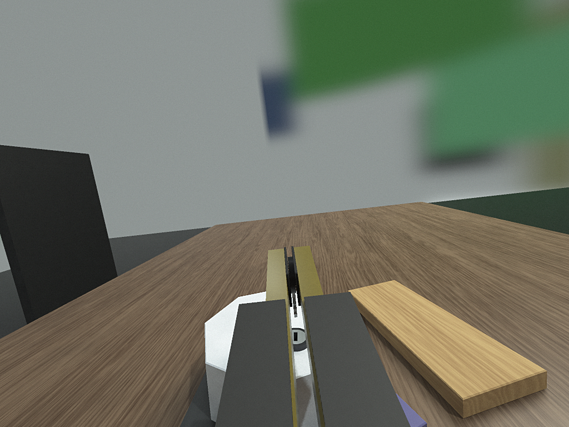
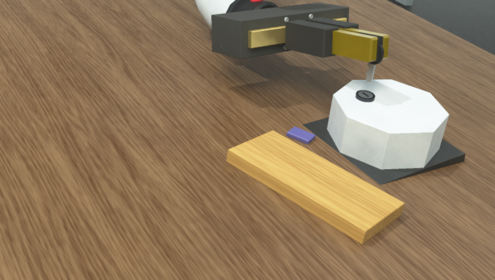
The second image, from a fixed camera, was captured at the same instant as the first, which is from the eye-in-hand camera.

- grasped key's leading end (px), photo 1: [295, 316]
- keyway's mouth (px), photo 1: [295, 336]
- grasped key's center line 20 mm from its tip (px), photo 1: [293, 287]
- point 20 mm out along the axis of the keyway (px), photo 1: [294, 307]
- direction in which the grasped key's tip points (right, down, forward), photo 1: [0.10, 0.98, 0.20]
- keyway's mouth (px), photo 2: [365, 94]
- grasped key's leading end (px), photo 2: [368, 81]
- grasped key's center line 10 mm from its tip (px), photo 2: [370, 71]
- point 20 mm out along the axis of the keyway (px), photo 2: [369, 75]
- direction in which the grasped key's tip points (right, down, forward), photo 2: [-0.09, 0.88, 0.46]
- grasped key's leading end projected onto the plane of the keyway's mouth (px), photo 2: [365, 95]
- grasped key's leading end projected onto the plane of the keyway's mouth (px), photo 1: [296, 336]

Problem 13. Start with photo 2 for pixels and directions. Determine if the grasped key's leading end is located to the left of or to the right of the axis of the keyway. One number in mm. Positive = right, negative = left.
0.0

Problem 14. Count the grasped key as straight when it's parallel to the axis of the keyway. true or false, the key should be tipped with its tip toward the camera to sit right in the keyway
false

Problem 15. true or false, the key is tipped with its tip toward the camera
true
